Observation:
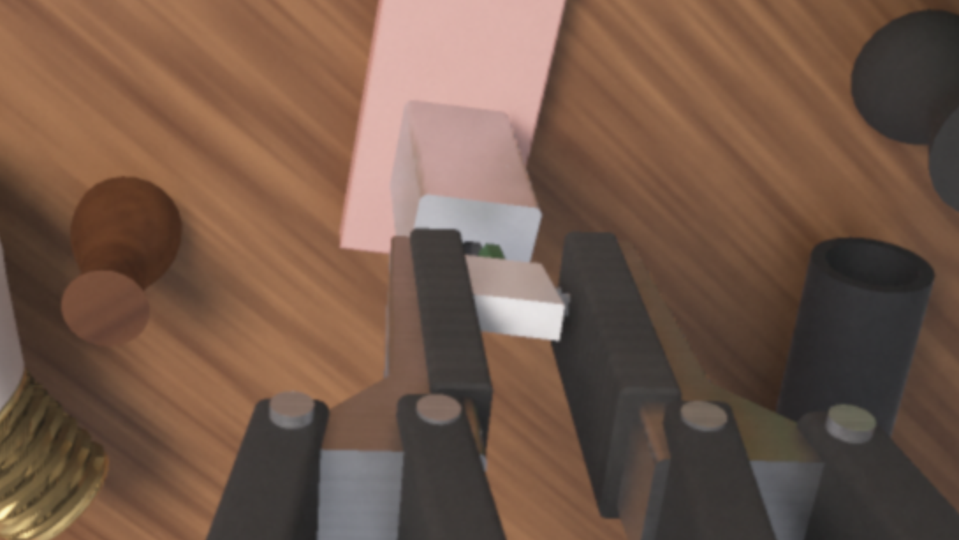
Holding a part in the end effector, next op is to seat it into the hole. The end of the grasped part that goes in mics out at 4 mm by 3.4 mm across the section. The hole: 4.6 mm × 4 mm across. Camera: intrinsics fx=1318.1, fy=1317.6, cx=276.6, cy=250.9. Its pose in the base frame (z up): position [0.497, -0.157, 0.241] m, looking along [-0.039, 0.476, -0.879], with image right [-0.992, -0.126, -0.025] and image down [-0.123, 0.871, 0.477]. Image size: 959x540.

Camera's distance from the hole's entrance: 20.6 cm
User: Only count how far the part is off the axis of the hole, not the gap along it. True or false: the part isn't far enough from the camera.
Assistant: True
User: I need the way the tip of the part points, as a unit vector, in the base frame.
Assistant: [-0.08, 0.27, -0.96]
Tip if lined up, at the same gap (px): [475, 274]
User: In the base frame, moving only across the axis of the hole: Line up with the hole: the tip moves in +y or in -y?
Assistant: +y
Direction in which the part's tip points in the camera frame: [0.07, -0.21, 0.98]
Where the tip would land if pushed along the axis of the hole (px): [485, 233]
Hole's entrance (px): [470, 253]
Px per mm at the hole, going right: 6.5
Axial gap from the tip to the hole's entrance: 6.7 mm
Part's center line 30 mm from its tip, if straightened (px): [518, 366]
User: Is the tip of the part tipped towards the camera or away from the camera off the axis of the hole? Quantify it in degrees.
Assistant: Away, 16.5 degrees
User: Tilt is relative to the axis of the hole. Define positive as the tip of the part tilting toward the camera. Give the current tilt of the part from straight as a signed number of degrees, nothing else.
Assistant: -16.5
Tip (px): [491, 254]
